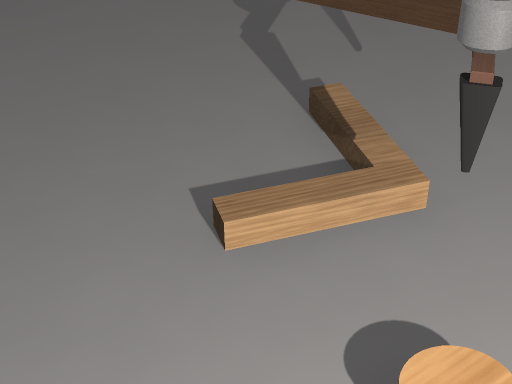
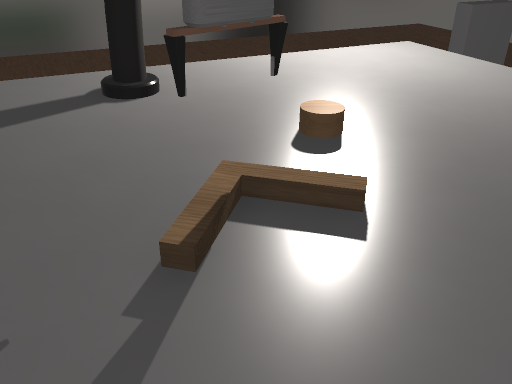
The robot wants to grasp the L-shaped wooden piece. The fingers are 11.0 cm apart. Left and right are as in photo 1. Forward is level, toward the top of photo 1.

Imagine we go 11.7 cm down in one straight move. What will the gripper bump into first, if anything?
The table
